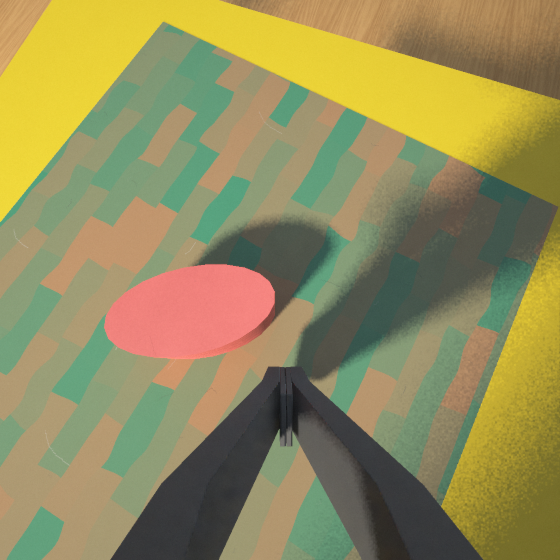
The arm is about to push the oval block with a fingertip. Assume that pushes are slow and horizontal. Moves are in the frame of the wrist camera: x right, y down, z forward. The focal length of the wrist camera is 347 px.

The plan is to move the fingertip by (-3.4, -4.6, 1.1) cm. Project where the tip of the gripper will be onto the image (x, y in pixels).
(214, 285)

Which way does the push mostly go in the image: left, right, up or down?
up

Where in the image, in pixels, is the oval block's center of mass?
(200, 315)

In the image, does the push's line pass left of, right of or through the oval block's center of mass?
Right of it

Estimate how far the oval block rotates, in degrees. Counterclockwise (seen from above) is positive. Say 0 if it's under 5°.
49
